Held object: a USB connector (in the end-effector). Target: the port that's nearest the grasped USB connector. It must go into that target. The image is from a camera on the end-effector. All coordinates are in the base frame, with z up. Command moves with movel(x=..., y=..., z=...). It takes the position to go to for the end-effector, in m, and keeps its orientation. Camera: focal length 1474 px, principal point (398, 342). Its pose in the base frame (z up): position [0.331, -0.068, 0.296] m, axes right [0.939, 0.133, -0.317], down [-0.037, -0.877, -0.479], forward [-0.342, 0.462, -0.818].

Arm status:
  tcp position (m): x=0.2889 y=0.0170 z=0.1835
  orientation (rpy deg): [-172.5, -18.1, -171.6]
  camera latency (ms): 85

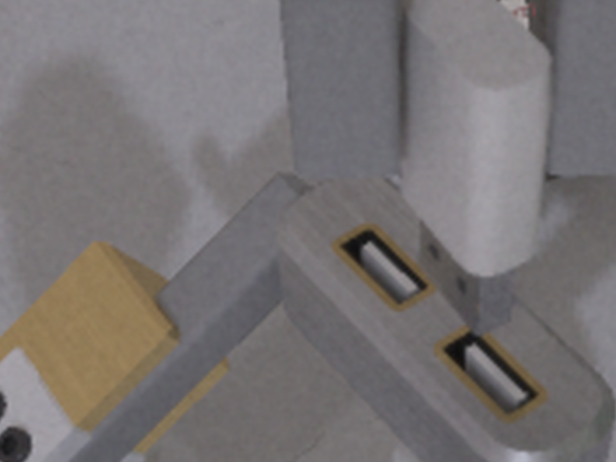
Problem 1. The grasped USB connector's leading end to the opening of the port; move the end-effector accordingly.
movel(x=0.2882, y=0.0149, z=0.1692)
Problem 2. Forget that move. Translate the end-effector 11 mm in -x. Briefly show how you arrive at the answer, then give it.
Now at x=0.2889 y=0.0170 z=0.1835
Move by x=-0.0110 y=0.0000 z=0.0000
x: 0.2889 - 0.0110 = 0.2779
y: 0.0170 + 0.0000 = 0.0170
z: 0.1835 + 0.0000 = 0.1835
Final answer: movel(x=0.2779, y=0.0170, z=0.1835)
